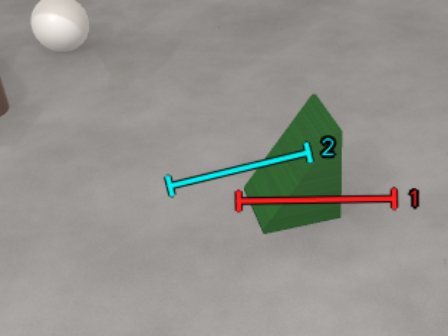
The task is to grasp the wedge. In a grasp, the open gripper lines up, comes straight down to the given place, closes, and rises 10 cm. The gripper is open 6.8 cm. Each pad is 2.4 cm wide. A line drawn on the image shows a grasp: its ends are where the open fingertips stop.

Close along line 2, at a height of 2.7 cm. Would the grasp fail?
Yes
